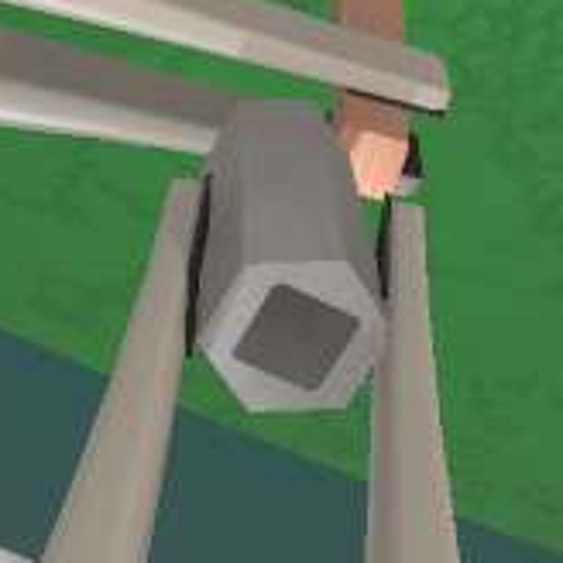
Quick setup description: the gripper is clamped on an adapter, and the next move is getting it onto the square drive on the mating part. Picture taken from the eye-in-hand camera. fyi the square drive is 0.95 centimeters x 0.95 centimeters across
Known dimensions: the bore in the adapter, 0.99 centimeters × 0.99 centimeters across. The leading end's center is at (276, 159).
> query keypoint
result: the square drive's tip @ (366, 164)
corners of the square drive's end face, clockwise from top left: (343, 124), (410, 143), (389, 202), (323, 184)
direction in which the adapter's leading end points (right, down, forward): [-0.05, -0.33, 0.94]
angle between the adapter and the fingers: 18°
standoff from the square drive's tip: 1.3 mm
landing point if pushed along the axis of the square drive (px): (277, 154)

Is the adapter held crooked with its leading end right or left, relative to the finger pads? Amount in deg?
left, 6°

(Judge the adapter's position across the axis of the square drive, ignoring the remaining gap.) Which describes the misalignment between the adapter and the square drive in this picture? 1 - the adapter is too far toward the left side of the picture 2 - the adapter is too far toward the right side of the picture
1

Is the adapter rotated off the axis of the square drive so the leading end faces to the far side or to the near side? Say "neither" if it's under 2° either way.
far side

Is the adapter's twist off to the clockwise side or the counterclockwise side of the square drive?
clockwise

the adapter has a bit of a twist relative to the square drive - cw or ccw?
cw
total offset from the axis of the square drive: 12.2 mm
